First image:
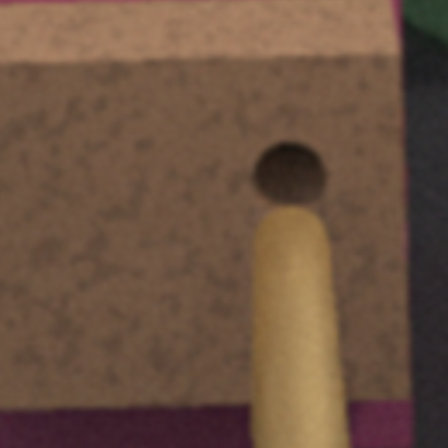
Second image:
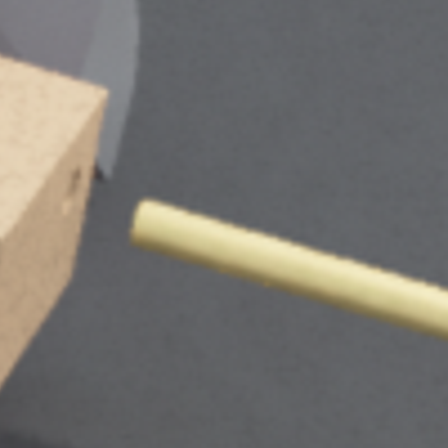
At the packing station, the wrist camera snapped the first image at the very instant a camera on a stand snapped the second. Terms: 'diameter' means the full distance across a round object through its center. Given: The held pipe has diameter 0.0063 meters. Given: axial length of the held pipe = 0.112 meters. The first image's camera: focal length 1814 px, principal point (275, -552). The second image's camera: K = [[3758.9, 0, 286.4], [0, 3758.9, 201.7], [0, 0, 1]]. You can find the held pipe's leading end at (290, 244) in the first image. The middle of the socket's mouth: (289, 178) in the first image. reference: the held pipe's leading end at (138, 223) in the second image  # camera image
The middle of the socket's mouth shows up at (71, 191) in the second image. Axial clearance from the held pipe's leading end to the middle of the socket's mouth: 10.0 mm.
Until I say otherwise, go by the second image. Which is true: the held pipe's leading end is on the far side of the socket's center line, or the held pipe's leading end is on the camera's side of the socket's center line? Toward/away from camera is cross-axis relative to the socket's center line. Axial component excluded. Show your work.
The second image: tip at (138, 223), socket at (71, 191)
The first image: tip at (290, 244), socket at (289, 178)
Let g be the gap along the axis, d the offset away from the second image's camera, and s the offset downward in the second image
s ≈ 1.4 mm
In the second image it looks 10.0 mm out along the axis: 0.98 g + 0.19 d = 10.0
In the first image it looks 0.2 mm across the axis (right is positive): 0.87 d - 0.49 s = 0.2
Solving: g = 10.0 mm, d = 1.0 mm
=> far side
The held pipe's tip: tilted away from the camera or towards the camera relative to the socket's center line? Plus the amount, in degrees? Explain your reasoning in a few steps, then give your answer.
If it were straight, the held pipe would be seen about 80° from end-on
It's seen about 82° from end-on
Its tail end leans 82 - 80 = 2° away from the camera, so its tip points towards the camera
=> towards, 2°
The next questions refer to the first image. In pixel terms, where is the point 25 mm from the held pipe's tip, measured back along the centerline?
(298, 396)
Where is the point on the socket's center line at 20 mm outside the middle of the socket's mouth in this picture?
(288, 277)
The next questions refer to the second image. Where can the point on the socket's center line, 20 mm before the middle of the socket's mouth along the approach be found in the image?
(208, 234)
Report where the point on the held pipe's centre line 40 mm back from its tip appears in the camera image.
(416, 307)
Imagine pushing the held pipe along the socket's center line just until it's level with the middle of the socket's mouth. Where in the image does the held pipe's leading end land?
(69, 201)
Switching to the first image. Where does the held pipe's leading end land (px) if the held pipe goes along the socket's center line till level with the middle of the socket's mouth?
(291, 197)
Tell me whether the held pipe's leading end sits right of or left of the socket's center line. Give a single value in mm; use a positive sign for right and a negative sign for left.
0.1
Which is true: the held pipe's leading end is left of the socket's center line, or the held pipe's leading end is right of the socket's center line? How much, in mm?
right, 0.1 mm
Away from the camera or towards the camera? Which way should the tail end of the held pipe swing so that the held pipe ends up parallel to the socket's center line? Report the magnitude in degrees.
0°
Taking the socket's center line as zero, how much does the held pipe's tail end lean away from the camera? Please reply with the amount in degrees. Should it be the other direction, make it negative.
0
